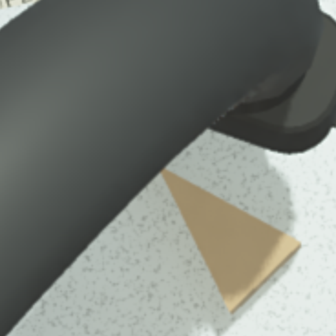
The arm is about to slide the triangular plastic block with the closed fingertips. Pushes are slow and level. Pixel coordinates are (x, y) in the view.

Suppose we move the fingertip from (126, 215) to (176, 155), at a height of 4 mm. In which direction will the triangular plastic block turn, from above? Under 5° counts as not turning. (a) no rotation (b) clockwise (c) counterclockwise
b
